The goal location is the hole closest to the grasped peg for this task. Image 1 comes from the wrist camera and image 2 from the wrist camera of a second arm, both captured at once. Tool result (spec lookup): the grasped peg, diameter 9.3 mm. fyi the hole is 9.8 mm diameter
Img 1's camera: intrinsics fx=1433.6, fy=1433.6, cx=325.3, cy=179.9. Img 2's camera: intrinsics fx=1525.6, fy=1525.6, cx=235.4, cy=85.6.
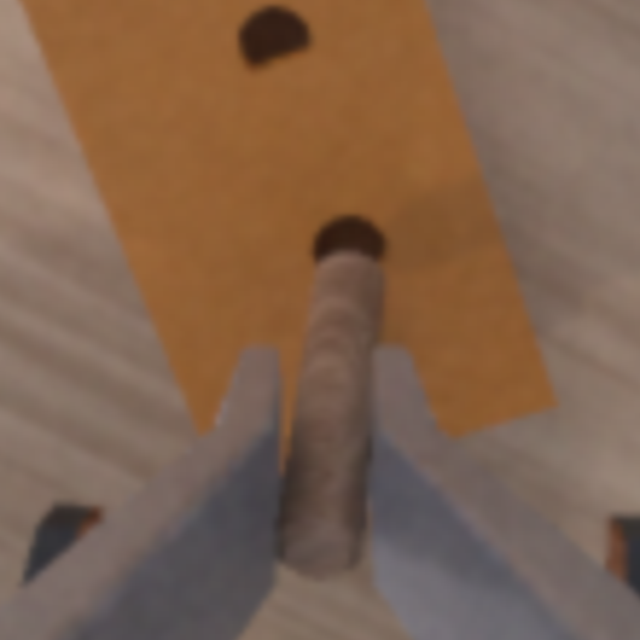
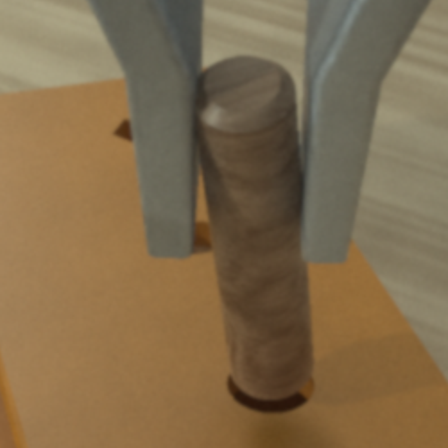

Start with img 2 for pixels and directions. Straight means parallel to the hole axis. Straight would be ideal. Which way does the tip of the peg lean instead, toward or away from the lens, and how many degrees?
Away from the lens, 19°

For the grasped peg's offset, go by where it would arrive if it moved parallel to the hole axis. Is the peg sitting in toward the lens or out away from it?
in

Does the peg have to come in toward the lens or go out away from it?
out

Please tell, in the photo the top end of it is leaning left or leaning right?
left
